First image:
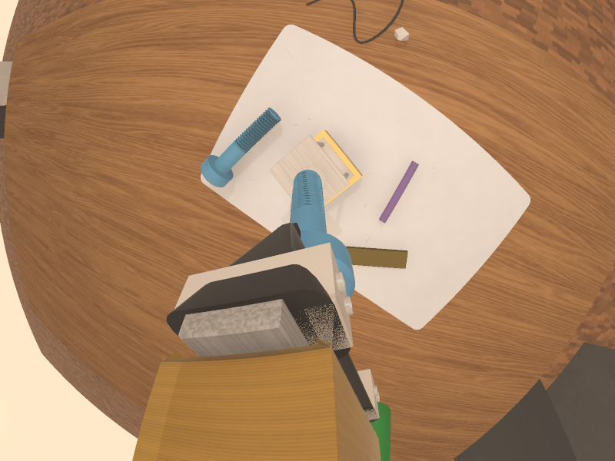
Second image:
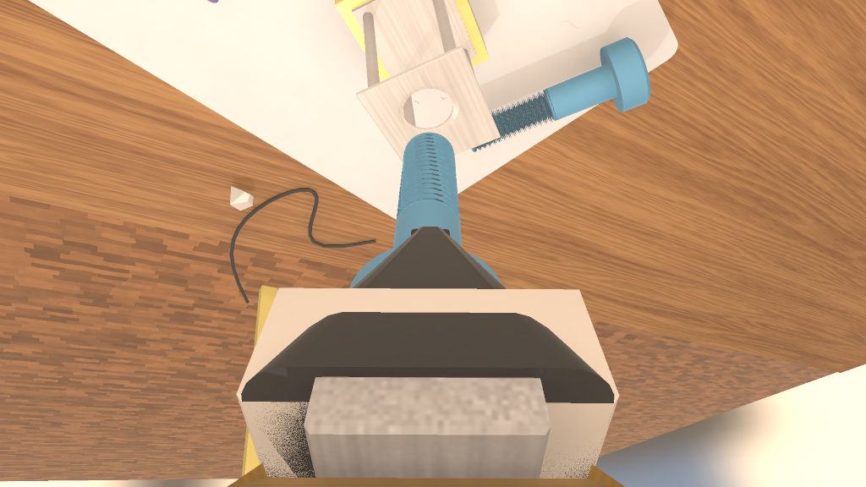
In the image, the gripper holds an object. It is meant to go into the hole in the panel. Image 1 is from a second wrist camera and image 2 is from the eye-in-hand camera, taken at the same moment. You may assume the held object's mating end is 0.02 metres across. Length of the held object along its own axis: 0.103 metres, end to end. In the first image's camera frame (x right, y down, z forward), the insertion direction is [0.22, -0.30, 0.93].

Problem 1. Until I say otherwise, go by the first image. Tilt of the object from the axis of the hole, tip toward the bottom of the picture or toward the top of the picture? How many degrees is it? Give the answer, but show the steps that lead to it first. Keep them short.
Tip at (307, 181)
50 mm back along its center line: (307, 219)
If it were straight, that would be at (287, 194)
The difference has a component of 26.3 px toward the bottom of the picture
At about 1.81 px/mm, that's 26.3 / 1.81 = 14.5 mm
Its tail end leans asin(14.5 / 50) = 17° that way, so its tip points toward the top of the picture
So: 17° up

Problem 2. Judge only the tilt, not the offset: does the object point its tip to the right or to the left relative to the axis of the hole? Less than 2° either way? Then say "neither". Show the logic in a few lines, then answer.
Tip at (307, 181)
50 mm back along its center line: (307, 219)
If it were straight, that would be at (287, 194)
The difference has a component of 18.9 px to the right
At about 1.8 px/mm, that's 18.9 / 1.8 = 10.5 mm
Its tail end leans asin(10.5 / 50) = 12° that way, so its tip points to the left
So: left

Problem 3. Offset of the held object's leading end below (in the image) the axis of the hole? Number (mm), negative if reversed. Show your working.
Tip at (307, 181), hole at (311, 180)
Gap along the axis ≈ 24.1 mm
Pushed straight in, it lands at (314, 178)
Its miss has a component of 2.5 px toward the top of the picture
Scale that way ≈ 1.25 px/mm
Offset = 2.5 / 1.25 = 2.0 mm
So: -2.0

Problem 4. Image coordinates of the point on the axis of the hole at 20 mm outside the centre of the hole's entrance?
(306, 183)

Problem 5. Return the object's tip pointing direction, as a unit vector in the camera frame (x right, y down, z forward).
[0.00, -0.57, 0.82]

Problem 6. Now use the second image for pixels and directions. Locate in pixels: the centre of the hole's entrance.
(428, 111)

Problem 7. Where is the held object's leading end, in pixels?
(429, 155)

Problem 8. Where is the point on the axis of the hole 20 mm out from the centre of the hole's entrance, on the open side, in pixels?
(434, 144)

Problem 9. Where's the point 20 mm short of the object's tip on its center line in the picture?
(428, 179)

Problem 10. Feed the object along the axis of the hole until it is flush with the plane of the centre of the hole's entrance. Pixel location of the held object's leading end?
(422, 114)
